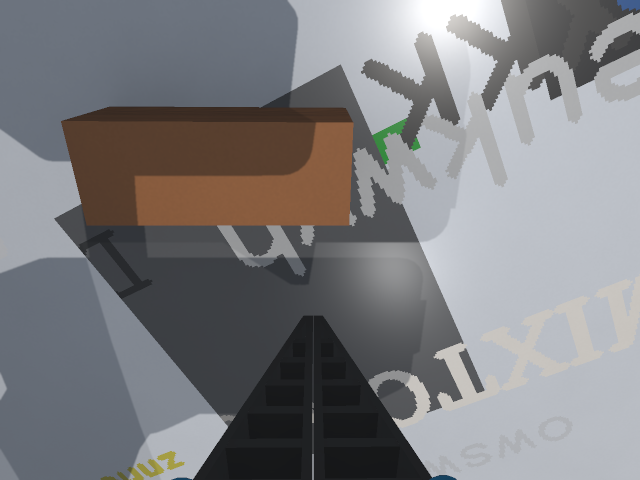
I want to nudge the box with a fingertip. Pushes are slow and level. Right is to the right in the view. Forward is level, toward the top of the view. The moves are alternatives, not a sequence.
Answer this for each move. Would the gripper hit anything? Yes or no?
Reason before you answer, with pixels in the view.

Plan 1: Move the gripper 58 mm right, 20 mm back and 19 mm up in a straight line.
Path of the gripper's tip: (313, 329) to (538, 434)
Height above the table: 17 mm to 36 mm
Nothing is in the way.
Answer: No

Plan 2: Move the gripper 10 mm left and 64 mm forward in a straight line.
Path of the gripper's tip: (313, 329) to (263, 88)
Height above the table: 17 mm to 17 mm
After 30 mm, a finger hits the box at (292, 223).
Answer: Yes

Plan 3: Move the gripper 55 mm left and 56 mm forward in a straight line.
Path of the gripper's tip: (313, 329) to (63, 127)
Height above the table: 17 mm to 17 mm
After 41 mm, a finger hits the box at (187, 224).
Answer: Yes
